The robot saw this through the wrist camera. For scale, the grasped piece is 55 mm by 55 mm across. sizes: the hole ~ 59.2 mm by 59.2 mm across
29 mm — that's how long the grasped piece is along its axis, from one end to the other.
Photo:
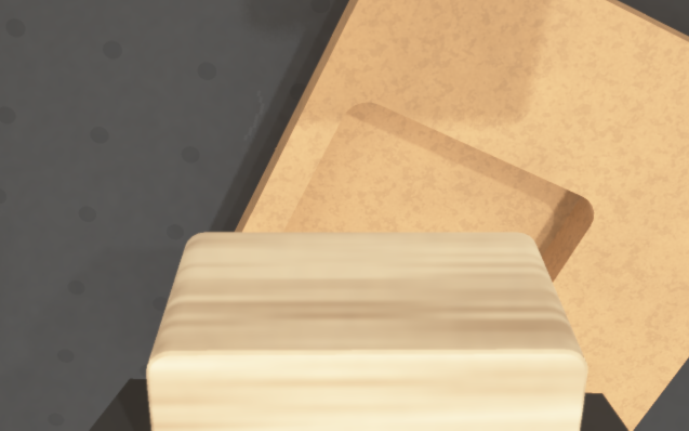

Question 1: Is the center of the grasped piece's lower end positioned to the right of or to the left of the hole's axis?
left

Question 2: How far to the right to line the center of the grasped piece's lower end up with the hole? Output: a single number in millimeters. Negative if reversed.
13.1

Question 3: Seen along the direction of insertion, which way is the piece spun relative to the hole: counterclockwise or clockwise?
It's spun counterclockwise.

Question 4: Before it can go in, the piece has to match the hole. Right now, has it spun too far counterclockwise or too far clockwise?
counterclockwise

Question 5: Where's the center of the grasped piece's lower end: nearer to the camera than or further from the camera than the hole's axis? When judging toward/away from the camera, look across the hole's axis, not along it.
nearer

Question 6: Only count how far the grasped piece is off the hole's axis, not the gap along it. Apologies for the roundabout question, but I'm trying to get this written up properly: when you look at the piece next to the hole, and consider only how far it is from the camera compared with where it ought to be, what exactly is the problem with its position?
It's too close to the camera

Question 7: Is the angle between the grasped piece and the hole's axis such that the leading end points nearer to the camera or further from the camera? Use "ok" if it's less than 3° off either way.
ok
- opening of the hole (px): (417, 263)
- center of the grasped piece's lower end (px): (359, 375)
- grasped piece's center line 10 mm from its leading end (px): (361, 417)
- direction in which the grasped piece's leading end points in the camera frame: [-0.02, -0.37, 0.93]

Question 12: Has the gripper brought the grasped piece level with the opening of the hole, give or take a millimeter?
no
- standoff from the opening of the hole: 43.7 mm
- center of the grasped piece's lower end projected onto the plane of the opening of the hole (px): (354, 240)
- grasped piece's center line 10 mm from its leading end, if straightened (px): (361, 417)
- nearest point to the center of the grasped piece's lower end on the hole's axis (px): (440, 402)
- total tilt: 0.0°
